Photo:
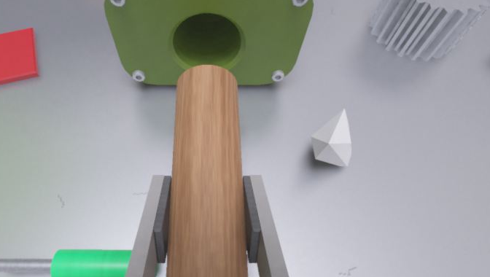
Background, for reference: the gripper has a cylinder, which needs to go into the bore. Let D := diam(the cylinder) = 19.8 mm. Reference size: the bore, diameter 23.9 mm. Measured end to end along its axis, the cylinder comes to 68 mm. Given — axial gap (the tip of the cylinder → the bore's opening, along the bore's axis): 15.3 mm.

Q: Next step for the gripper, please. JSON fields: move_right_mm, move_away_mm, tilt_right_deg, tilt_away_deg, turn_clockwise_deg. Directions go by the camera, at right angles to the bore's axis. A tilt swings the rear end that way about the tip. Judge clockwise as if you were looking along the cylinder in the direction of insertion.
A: {"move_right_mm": 0.0, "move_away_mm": -1.1, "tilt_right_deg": 0, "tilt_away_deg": 0, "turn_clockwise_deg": 0}
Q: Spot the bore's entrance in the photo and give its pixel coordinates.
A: [207, 47]
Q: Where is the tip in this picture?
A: [207, 83]
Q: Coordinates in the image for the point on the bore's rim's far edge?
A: [207, 72]
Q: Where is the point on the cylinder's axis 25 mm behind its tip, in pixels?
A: [207, 148]
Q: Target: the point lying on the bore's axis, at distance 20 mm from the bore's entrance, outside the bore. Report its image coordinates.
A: [207, 91]
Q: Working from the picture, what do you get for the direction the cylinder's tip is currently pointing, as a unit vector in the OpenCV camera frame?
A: [0.00, -0.90, 0.44]
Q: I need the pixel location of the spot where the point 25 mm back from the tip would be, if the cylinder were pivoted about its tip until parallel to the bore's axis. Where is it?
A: [207, 148]
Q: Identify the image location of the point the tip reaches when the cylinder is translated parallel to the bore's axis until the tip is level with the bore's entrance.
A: [207, 49]
